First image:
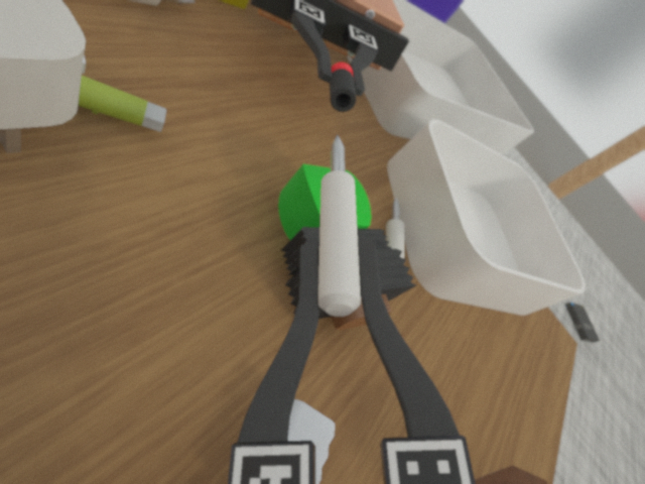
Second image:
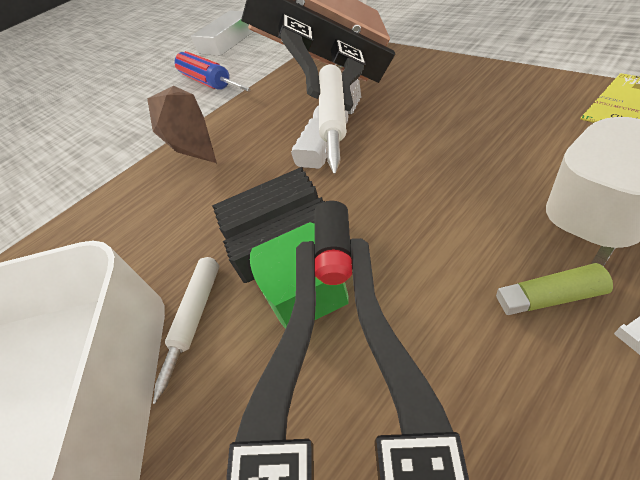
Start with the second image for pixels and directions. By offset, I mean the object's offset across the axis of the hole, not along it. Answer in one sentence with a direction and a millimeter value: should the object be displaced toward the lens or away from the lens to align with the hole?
It should be displaced 4.1 mm toward the lens.

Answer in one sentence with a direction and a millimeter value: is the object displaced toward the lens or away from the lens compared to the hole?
It is displaced 4.1 mm away from the lens.

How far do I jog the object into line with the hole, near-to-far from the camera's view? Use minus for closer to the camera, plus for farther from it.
-4.1 mm

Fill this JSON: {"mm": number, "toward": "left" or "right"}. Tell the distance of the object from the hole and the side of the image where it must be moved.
{"mm": 1.6, "toward": "left"}

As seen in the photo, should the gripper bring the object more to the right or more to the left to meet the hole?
It should bring it more to the left.

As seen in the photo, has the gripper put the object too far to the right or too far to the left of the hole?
It has put it too far to the right.

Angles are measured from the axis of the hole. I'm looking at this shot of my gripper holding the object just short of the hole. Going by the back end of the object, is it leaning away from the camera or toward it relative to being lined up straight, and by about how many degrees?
Away from the camera, 4°
